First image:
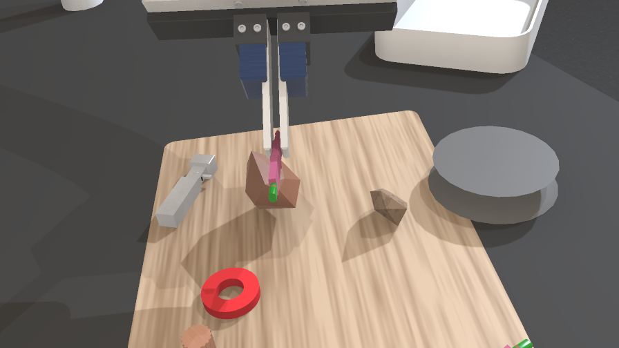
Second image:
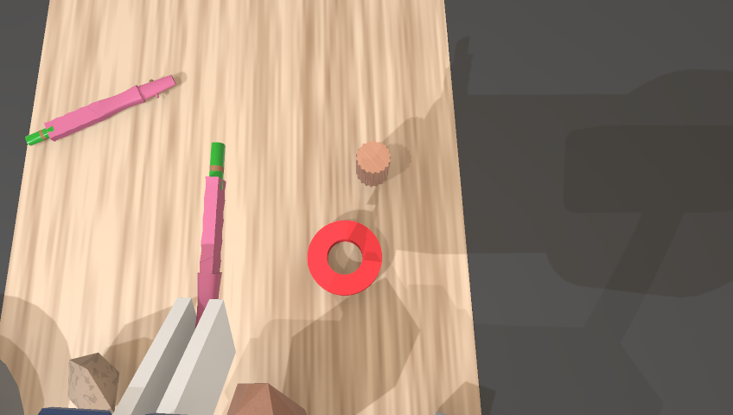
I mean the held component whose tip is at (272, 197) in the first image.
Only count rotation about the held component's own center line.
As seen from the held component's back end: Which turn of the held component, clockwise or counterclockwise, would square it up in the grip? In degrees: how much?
Counterclockwise, 6°
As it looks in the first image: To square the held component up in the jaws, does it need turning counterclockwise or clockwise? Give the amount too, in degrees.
Clockwise, 6°
